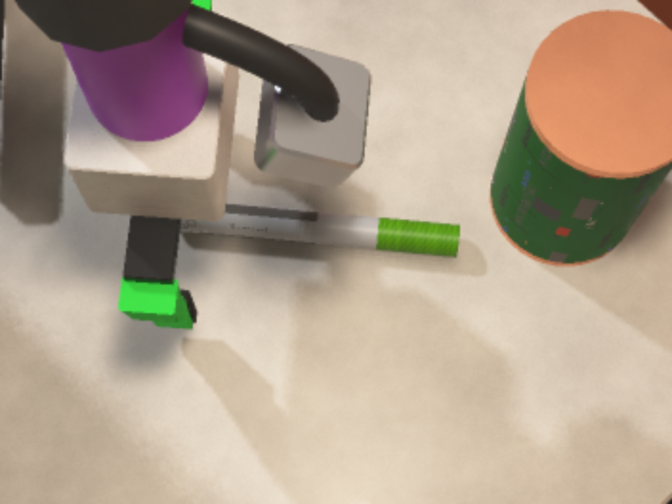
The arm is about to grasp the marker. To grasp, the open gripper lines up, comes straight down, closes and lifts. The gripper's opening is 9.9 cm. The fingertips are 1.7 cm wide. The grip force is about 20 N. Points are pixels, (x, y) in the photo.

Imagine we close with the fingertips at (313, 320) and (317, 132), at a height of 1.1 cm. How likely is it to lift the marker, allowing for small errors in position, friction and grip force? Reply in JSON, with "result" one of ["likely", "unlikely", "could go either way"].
{"result": "could go either way"}
